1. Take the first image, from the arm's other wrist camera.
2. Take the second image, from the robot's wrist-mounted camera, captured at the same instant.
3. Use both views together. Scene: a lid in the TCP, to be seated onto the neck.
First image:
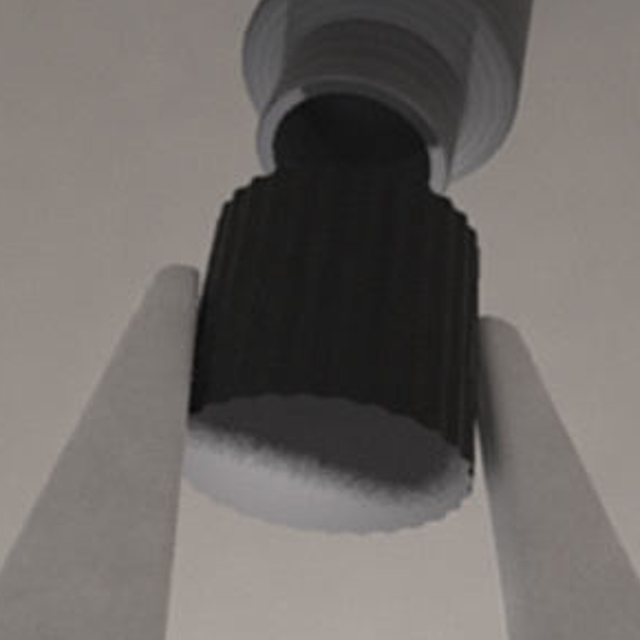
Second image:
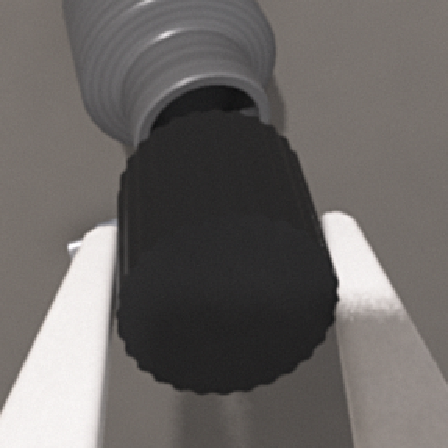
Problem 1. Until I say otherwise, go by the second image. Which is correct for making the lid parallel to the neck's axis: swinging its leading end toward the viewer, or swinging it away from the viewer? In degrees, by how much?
Toward, 13 deg
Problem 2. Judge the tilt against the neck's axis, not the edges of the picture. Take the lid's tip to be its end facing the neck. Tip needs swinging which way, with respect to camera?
Toward the camera.
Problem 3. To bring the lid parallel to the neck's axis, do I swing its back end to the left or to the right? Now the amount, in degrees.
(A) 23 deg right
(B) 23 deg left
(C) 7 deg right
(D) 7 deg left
C
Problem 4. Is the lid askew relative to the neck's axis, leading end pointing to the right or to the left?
Right
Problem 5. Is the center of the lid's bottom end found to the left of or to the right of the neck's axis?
Left
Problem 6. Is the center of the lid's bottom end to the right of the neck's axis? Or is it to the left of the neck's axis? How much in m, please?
Left, 0.0025 m
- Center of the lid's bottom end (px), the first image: [347, 243]
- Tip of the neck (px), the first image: [350, 160]
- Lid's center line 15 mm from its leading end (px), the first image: [331, 376]
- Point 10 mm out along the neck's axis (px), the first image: [331, 218]
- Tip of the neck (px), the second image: [205, 130]
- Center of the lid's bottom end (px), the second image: [211, 191]
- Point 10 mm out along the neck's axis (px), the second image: [222, 173]
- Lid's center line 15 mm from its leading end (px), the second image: [222, 258]
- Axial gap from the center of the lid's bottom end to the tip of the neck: 0.0127 m
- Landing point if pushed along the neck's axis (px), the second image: [190, 135]
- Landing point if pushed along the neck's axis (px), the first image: [371, 167]
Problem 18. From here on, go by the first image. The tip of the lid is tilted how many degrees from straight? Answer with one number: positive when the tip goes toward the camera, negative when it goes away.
+12°
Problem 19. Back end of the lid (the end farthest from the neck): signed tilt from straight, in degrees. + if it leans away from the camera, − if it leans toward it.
12°
